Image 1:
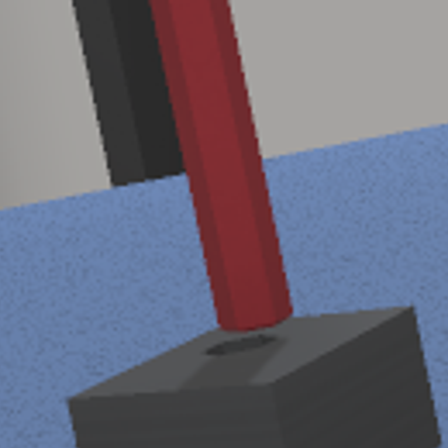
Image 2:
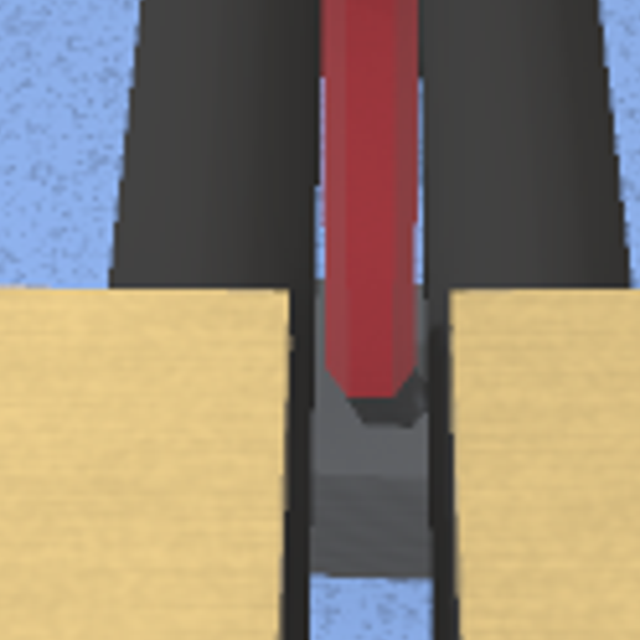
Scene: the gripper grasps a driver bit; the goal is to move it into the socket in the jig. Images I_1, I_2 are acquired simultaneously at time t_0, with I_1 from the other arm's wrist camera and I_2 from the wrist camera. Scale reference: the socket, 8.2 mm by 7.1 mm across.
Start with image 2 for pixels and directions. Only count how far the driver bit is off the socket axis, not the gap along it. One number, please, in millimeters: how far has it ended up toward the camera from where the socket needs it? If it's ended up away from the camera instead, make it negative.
-1.4 mm
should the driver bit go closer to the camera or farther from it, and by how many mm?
closer to the camera, 1.4 mm
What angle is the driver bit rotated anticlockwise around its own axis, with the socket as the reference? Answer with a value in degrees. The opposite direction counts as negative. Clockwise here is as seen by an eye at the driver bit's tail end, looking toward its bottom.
3.2
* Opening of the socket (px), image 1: x=239, y=345
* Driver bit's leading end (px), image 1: x=257, y=324
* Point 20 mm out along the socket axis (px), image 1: x=198, y=150
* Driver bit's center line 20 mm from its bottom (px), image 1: x=216, y=131
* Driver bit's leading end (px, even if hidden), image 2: x=370, y=372
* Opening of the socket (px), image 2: x=390, y=396
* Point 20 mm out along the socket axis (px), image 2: x=391, y=235
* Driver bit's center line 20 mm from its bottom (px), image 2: x=370, y=210
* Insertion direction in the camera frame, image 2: [0.00, 0.82, 0.57]
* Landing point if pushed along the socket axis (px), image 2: x=370, y=384
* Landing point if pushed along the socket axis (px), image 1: x=260, y=339
